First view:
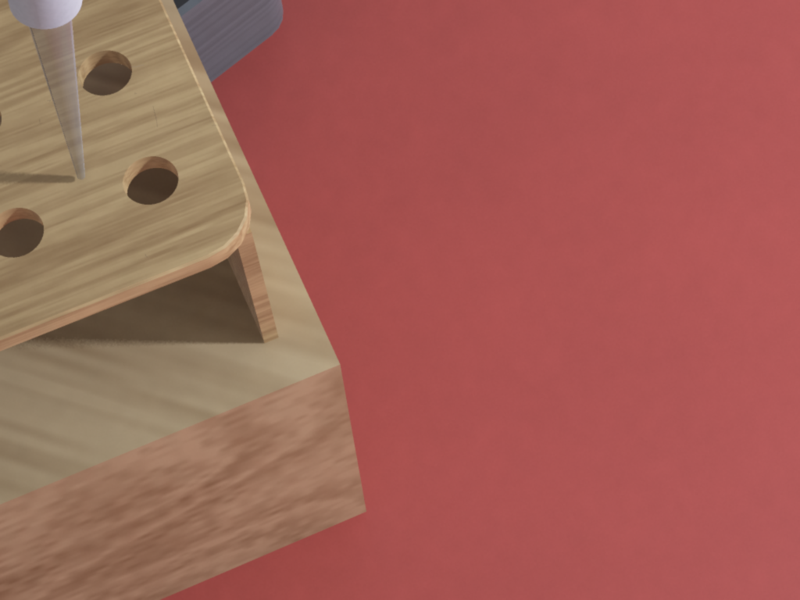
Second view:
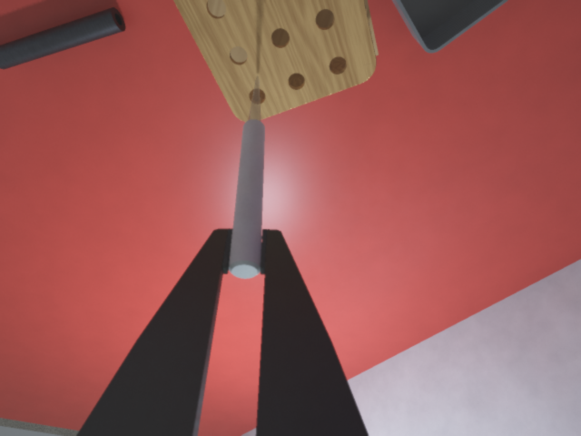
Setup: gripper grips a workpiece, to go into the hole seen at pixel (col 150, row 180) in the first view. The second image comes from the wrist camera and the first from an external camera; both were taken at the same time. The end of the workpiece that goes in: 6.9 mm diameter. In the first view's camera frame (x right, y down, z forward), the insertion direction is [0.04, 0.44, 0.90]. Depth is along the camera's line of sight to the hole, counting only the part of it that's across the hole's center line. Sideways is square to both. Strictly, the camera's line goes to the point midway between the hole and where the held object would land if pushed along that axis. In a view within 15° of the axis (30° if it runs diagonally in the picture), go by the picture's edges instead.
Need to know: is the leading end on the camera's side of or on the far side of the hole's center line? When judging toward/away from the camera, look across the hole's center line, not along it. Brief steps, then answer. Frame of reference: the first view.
The first view: leading end at [81, 176], hole at [150, 180]
The second view: leading end at [257, 77], hole at [257, 96]
Let g be the gap along the axis, d the offset away from the first view's camera, and s the offset to the right in the first view
s ≈ -10.8 mm
In the first view it looks 4.5 mm out along the axis: 0.53 g + 0.85 d + 0.03 s = 4.5
In the second view it looks -10.3 mm out along the axis: 0.42 g - 0.47 d + 0.78 s = -10.3
Solving: g = 1.1 mm, d = 5.0 mm
Answer: far side
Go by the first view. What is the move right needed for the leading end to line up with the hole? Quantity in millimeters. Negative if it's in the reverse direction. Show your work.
Leading end at [81, 176], hole at [150, 180]
Gap along the axis ≈ 1.1 mm
Pushed straight in, it lands at [82, 179]
Its miss has a component of 63.0 px left
Scale that way ≈ 5.85 px/mm
Offset = 63.0 / 5.85 = 10.8 mm
Answer: 10.8
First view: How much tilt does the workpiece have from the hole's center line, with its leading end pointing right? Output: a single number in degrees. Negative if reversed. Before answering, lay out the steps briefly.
Leading end at [81, 176]
30 mm back along its center line: [60, 74]
If it were straight, that would be at [38, 77]
The difference has a component of 21.7 px right
At about 6.52 px/mm, that's 21.7 / 6.52 = 3.3 mm
Its rear end leans asin(3.3 / 30) = 6° that way, so its leading end points left
Answer: -6
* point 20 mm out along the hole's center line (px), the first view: [128, 117]
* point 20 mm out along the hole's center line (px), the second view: [255, 112]
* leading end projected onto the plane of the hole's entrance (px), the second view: [257, 76]
